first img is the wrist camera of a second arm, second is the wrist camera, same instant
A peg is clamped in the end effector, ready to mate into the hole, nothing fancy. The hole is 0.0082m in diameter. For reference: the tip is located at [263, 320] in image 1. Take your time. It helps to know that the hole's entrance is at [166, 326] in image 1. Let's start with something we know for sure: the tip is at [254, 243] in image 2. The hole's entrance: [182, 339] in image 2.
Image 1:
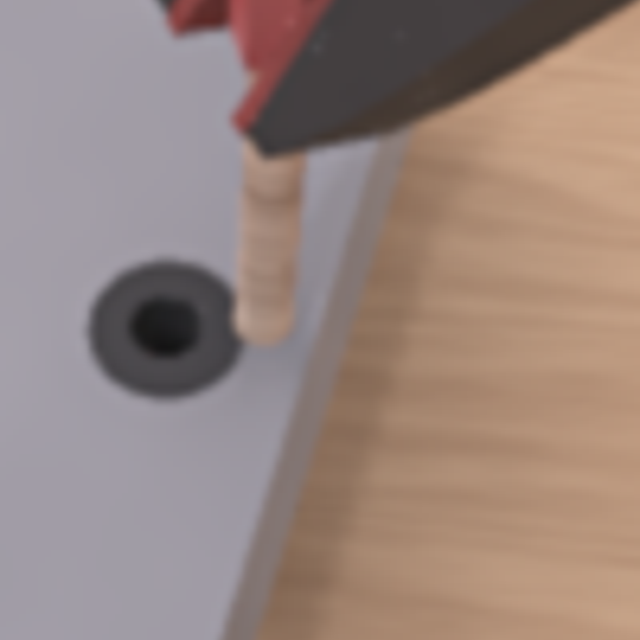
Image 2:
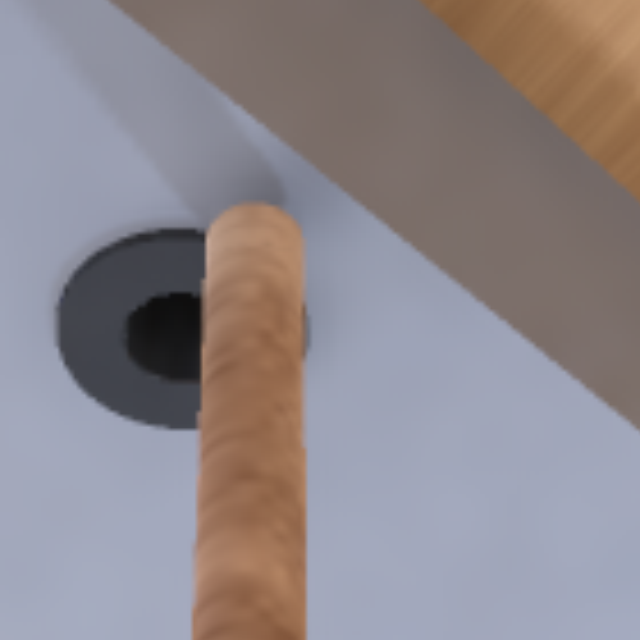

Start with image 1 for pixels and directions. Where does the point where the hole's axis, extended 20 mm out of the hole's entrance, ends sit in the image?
[162, 228]
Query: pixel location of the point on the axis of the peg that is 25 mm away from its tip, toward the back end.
[272, 193]
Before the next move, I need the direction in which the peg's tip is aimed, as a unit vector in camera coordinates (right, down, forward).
[-0.03, 0.55, 0.83]
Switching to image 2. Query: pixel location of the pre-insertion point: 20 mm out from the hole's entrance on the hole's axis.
[173, 551]
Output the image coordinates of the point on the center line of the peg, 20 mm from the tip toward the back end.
[251, 454]
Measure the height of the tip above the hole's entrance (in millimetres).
1.3
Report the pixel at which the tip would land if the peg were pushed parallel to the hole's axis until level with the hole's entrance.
[254, 230]
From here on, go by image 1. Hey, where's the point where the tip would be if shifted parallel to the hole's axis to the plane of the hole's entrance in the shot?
[263, 326]
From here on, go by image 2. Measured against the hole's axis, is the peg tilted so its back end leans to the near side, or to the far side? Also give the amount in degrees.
1.7° to the near side
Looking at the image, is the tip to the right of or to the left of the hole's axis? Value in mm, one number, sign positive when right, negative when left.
4.8
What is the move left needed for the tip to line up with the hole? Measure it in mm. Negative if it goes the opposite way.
4.8
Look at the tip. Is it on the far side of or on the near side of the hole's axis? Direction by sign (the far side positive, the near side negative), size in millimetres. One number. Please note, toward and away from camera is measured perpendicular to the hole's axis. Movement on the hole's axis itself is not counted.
-9.9
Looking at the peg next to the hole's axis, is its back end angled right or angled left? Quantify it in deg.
0.0°
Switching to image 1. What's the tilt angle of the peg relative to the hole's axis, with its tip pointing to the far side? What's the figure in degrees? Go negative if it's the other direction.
-0.7
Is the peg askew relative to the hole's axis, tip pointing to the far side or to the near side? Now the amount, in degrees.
0.7° to the near side
